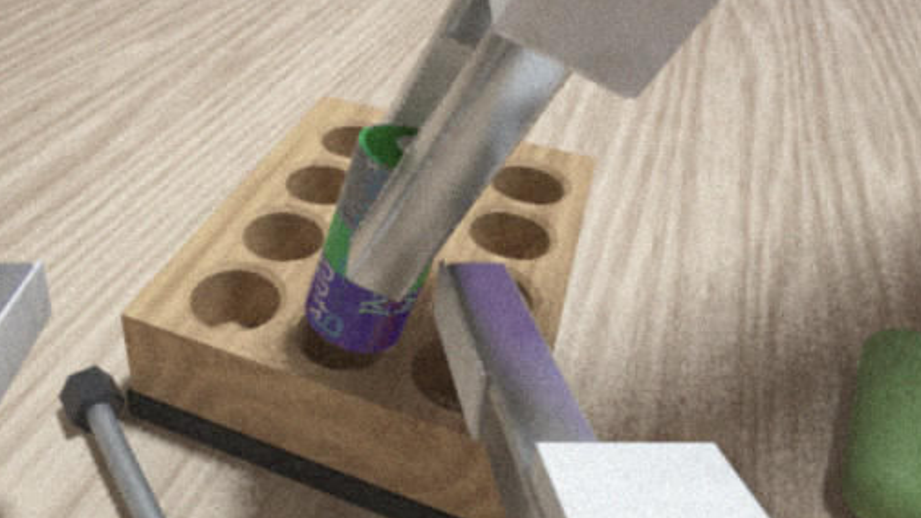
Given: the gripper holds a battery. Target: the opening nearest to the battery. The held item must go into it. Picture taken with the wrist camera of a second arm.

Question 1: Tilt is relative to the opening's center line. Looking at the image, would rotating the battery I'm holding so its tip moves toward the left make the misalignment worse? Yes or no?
Yes
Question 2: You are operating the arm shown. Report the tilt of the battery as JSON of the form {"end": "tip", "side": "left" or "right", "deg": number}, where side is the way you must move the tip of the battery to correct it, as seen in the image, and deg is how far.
{"end": "tip", "side": "right", "deg": 11}
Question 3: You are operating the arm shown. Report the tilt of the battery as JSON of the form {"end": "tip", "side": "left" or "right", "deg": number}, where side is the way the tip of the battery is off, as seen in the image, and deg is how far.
{"end": "tip", "side": "left", "deg": 11}
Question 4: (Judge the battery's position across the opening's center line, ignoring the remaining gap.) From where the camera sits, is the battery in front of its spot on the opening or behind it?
in front
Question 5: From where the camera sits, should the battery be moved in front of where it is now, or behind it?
behind
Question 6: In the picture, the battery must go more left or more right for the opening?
More left
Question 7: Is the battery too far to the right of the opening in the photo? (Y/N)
Y
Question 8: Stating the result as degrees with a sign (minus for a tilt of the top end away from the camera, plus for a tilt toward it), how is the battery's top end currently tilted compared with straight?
-4°
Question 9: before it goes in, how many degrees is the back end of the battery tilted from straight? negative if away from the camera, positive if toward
-4°
